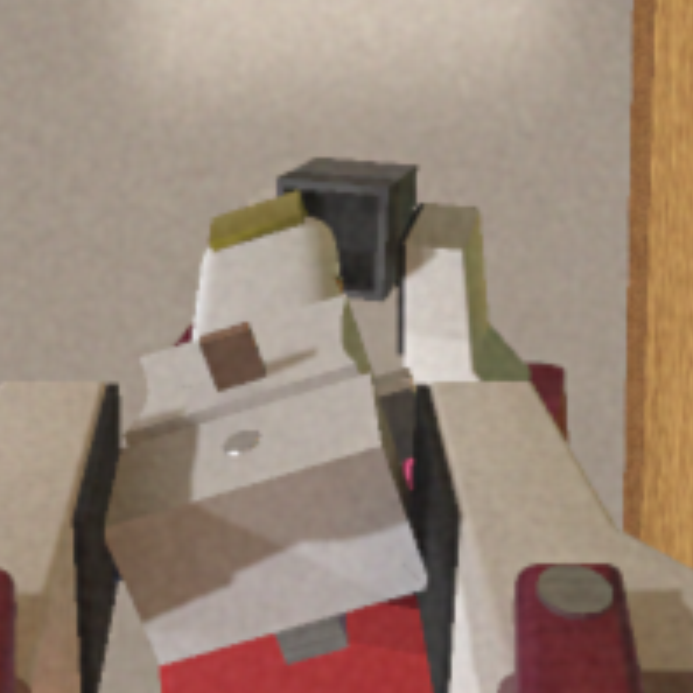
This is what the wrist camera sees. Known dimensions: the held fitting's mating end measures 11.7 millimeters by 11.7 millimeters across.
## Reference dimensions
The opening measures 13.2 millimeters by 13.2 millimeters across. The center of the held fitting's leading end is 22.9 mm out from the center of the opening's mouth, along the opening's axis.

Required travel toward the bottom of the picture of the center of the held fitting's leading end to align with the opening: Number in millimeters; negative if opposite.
4.6
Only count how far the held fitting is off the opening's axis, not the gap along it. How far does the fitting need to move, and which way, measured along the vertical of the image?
4.6 mm toward the bottom
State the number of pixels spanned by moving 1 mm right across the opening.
6.5
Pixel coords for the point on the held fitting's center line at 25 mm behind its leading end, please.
(269, 329)
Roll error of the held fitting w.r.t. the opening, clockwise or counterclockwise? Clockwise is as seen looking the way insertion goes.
Counterclockwise
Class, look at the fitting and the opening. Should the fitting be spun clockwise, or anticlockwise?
clockwise
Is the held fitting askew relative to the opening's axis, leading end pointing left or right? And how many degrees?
Left, 17°
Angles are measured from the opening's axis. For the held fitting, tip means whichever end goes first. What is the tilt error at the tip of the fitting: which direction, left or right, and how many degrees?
Left, 17°
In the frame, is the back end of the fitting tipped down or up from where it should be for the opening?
down
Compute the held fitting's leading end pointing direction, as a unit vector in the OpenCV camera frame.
[-0.03, -0.29, 0.96]
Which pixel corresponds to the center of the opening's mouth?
(329, 239)
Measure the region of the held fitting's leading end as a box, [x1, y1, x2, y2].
[218, 192, 320, 287]
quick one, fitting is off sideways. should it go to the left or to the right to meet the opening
to the right
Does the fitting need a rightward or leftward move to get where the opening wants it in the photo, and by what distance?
Rightward, 1.8 mm
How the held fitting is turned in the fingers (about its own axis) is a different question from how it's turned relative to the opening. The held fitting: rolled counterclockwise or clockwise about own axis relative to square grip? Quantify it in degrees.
Counterclockwise, 19°
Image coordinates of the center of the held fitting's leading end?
(269, 240)
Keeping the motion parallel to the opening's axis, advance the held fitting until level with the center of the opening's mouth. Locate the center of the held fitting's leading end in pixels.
(317, 208)
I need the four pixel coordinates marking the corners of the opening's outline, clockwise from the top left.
(288, 191), (374, 199), (370, 288), (285, 278)
